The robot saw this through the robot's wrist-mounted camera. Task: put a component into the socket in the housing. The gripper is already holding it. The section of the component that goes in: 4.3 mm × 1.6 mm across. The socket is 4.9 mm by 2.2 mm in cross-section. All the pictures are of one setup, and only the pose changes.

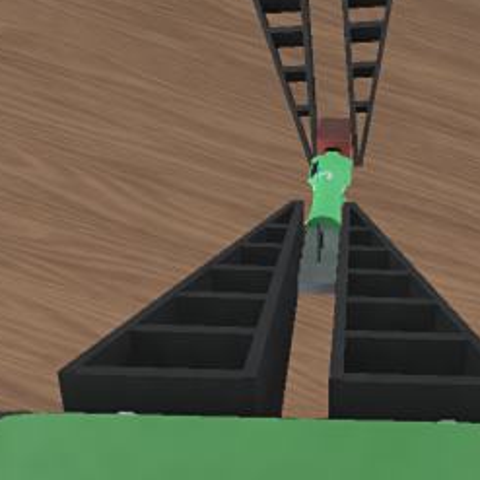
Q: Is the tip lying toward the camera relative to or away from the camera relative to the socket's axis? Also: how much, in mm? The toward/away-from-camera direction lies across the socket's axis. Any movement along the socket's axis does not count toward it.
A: 0.0 mm
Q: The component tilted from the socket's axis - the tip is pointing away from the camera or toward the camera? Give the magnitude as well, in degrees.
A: 0°
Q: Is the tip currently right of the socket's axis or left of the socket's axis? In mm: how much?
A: 0.0 mm
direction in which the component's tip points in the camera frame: [-0.02, -0.43, 0.90]
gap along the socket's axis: 1.8 mm

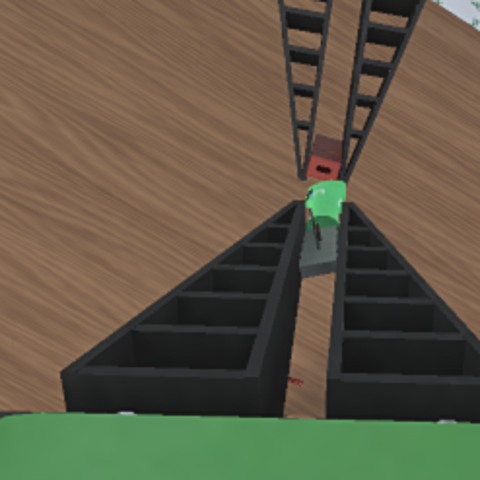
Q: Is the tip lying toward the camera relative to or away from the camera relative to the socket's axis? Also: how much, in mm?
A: toward, 2.4 mm
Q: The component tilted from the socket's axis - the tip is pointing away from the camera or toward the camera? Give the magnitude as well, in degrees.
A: away, 9°
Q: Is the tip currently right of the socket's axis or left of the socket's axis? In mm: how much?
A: right, 1.6 mm
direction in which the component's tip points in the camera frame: [-0.05, -0.28, 0.96]
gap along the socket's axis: 17.8 mm

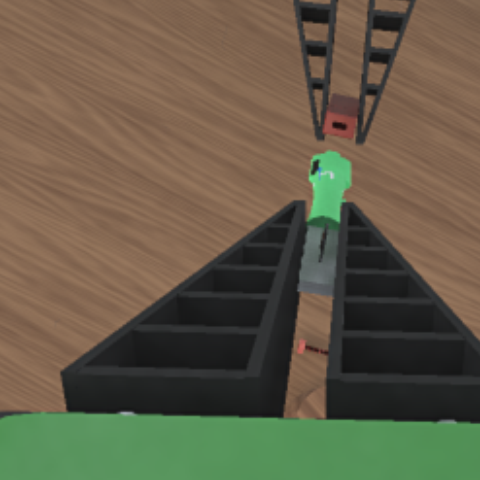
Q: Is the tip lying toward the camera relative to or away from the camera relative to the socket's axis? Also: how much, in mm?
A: away, 2.5 mm
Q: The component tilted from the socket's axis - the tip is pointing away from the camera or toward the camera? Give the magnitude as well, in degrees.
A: away, 1°
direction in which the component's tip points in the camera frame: [-0.02, -0.43, 0.90]
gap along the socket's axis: 19.8 mm

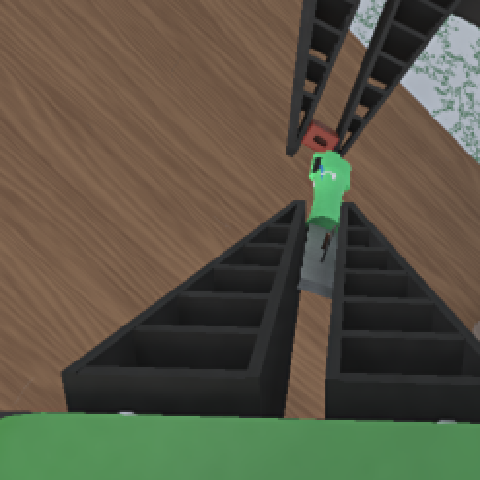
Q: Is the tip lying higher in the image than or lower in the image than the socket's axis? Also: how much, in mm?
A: lower, 1.3 mm
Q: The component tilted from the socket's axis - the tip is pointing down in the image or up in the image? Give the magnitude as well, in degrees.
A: up, 10°
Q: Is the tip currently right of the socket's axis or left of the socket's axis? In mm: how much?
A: right, 3.1 mm
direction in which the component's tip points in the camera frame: [-0.02, -0.43, 0.90]
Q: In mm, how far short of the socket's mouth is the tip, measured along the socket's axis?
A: Hard to tell when looking along the axis: probably 0 to 24 mm. A look from the side would settle it.

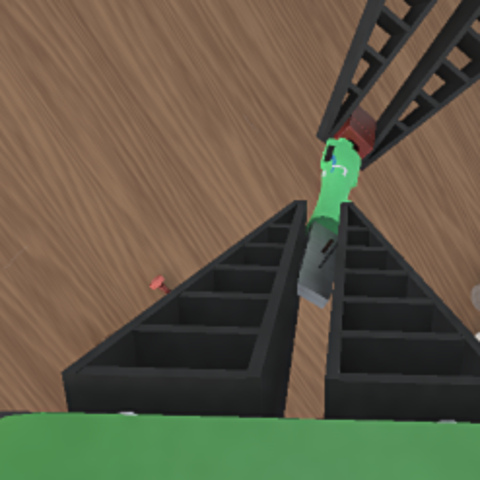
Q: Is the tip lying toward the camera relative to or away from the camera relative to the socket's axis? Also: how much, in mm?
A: toward, 1.4 mm
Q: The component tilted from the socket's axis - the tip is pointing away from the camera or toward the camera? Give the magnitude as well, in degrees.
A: 0°
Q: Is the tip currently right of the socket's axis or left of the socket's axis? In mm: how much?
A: left, 2.0 mm
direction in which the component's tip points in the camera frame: [0.05, -0.48, 0.88]
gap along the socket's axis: 1.8 mm

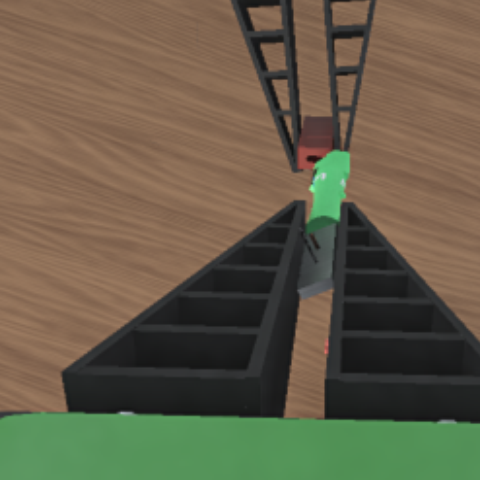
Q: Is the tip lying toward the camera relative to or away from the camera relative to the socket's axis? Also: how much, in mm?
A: toward, 3.0 mm
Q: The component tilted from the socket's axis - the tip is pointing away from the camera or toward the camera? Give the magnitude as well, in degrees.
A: away, 7°
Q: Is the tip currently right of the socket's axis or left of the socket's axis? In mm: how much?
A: right, 5.0 mm
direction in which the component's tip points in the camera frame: [-0.02, -0.43, 0.90]
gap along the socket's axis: 0.7 mm

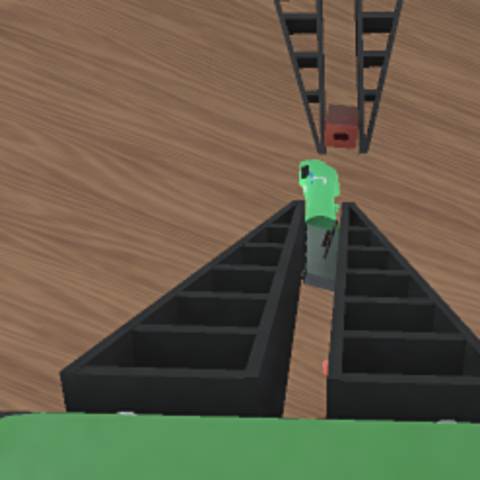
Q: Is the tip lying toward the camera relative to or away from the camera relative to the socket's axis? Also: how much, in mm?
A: away, 5.7 mm
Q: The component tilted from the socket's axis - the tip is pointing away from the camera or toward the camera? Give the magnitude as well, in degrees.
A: away, 3°
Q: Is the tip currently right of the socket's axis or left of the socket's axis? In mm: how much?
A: left, 5.5 mm
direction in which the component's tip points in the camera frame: [-0.08, -0.38, 0.92]
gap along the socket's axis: 9.5 mm

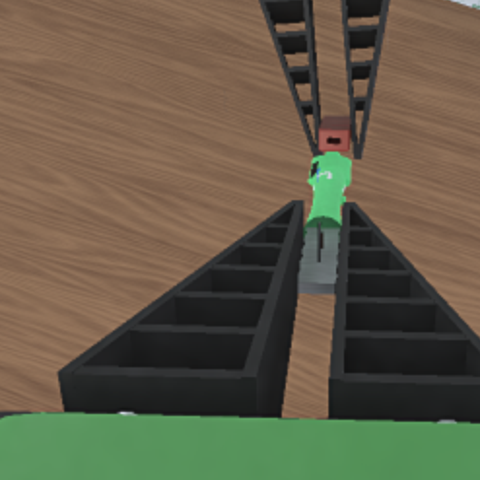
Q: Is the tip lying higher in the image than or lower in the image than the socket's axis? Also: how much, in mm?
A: higher, 1.8 mm
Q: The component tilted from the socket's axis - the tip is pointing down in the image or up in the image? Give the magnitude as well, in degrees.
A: up, 4°
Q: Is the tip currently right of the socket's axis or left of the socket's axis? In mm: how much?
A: right, 1.3 mm
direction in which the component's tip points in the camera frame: [-0.02, -0.43, 0.90]
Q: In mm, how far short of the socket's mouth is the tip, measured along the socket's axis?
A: Hard to tell when looking along the axis: probably 5 to 29 mm. A look from the side would settle it.
